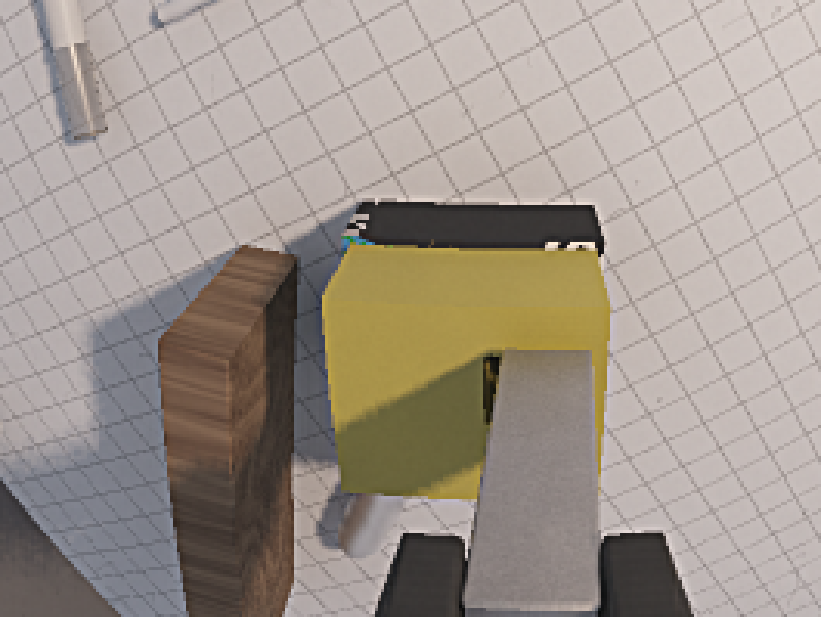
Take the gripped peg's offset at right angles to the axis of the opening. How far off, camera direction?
3.8 mm too close to the camera.
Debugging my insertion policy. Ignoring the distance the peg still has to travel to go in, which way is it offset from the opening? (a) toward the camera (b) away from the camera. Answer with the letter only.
a
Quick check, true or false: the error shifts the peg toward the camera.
True
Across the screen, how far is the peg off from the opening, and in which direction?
3.8 mm to the right
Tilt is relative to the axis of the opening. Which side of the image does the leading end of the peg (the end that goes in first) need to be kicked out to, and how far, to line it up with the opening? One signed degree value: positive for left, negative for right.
4°
